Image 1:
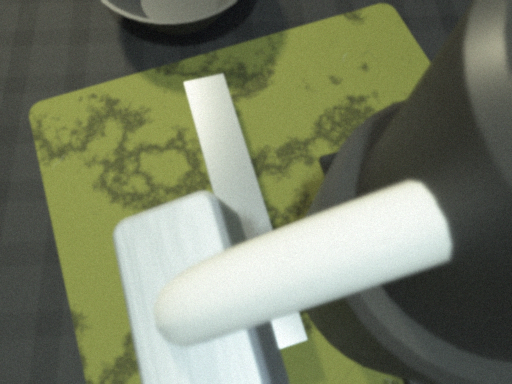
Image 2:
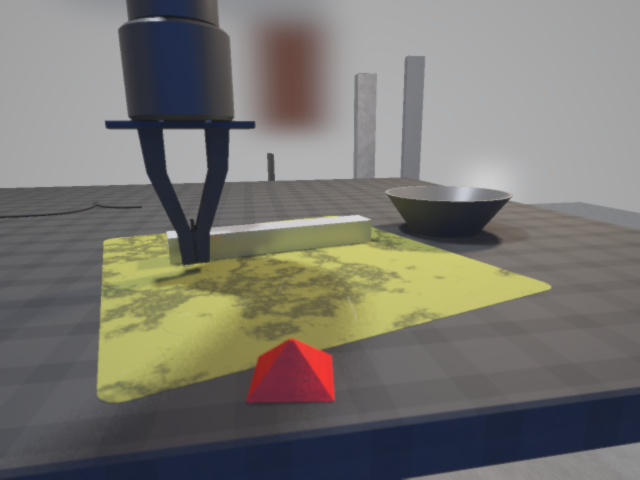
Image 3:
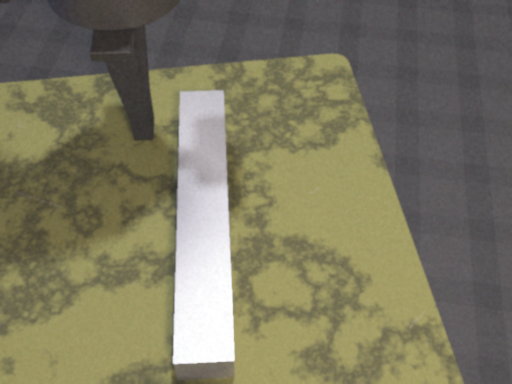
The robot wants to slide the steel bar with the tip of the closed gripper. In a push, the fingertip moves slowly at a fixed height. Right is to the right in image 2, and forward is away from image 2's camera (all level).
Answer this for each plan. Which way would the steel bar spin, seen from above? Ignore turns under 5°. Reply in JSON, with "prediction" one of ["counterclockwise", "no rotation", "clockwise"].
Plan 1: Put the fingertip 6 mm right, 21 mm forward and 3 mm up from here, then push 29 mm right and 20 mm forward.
{"prediction": "no rotation"}
